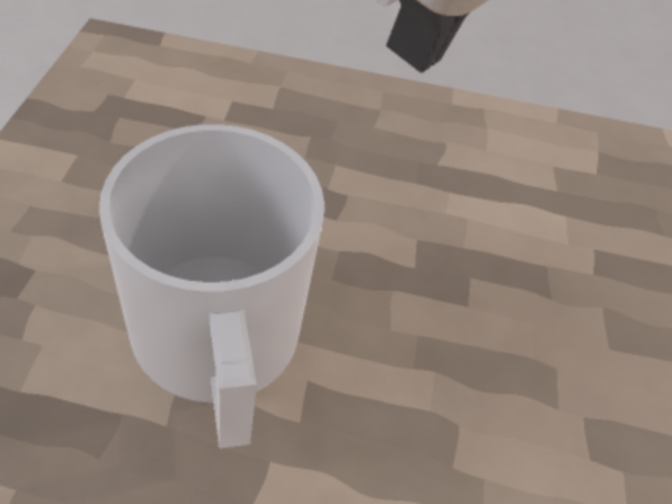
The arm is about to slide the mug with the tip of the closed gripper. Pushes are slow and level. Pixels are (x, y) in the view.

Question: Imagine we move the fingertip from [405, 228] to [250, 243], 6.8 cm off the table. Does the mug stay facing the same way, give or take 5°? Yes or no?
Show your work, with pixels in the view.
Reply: In the view, it goes mostly left.
The center of mass is at [215, 290]. Projected to the push's height, it's at [214, 244].
The push's line passes through the center of mass.
Pushing left, through the center of mass, slides it with almost no turn.
Answer: Yes
